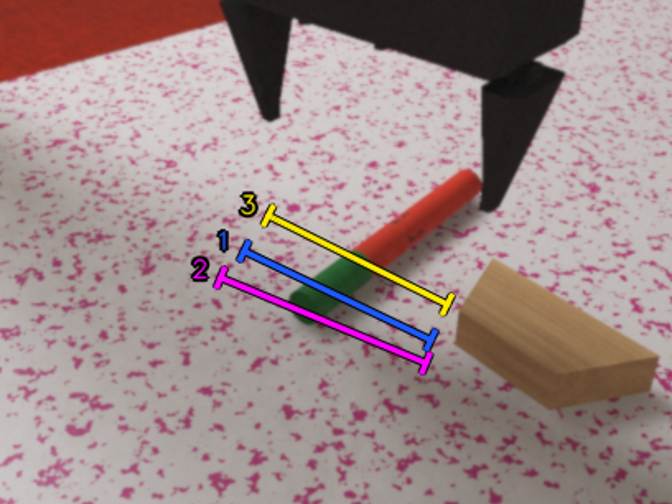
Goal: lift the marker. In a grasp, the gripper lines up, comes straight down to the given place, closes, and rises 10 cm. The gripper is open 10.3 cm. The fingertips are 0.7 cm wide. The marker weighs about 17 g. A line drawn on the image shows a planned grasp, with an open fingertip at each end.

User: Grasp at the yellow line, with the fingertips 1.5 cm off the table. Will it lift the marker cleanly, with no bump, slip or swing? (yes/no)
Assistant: no
